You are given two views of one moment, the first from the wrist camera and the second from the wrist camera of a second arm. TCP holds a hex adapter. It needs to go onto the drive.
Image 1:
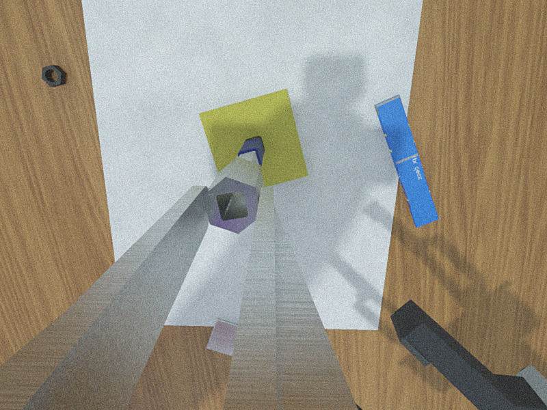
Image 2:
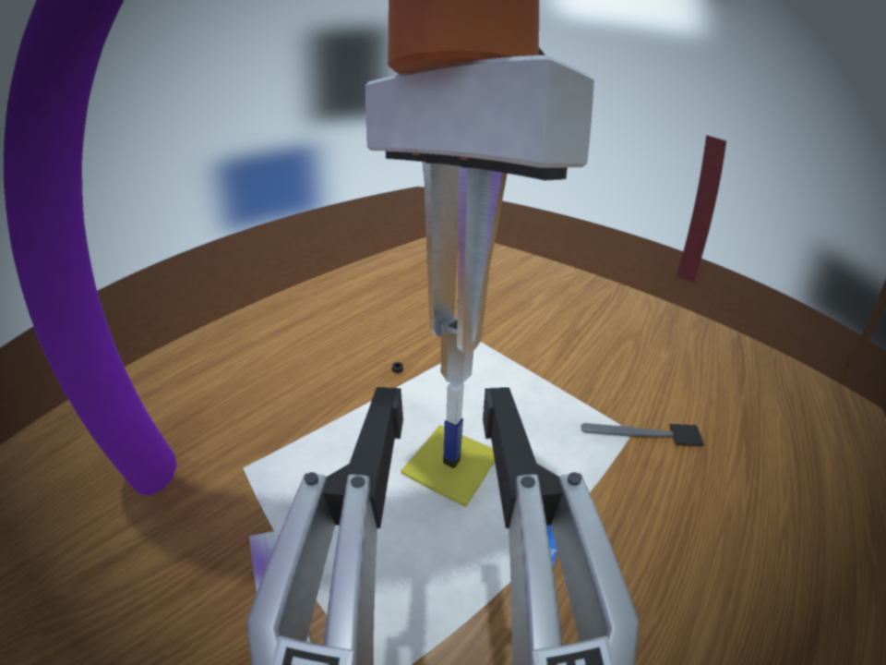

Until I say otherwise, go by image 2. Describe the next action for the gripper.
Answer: Twist the hex adapter 5° counterclockwise, as seen from its rear end. Then slide it straight on.
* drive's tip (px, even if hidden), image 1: [244, 175]
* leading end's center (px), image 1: [242, 179]
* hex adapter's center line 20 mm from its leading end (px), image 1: [237, 191]
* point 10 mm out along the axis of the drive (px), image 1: [242, 180]
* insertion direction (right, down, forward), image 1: [0.00, -0.31, 0.95]
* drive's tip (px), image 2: [455, 383]
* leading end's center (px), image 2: [456, 374]
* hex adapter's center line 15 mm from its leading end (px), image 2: [456, 356]
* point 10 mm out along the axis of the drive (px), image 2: [456, 372]
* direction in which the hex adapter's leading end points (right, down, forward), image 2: [-0.02, 0.84, 0.55]
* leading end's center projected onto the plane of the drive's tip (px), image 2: [455, 383]
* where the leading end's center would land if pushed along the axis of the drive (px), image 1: [244, 175]
